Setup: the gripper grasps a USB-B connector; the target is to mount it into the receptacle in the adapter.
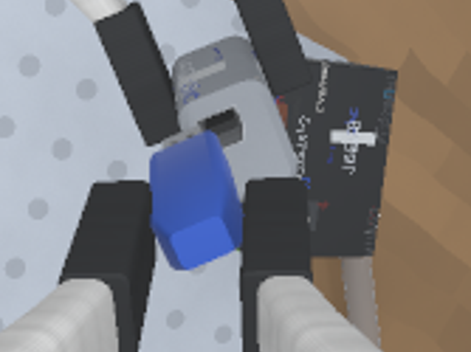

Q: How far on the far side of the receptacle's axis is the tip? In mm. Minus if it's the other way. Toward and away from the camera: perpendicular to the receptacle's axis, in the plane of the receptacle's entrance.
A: 0.5

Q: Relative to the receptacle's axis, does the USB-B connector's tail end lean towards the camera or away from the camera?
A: Towards

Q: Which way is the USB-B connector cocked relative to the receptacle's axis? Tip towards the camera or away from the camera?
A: Away
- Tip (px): (187, 148)
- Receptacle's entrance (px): (222, 130)
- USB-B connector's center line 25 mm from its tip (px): (193, 186)
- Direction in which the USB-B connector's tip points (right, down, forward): [-0.13, -0.39, 0.91]
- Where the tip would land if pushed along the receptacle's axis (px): (186, 139)
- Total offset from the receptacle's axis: 7.5 mm
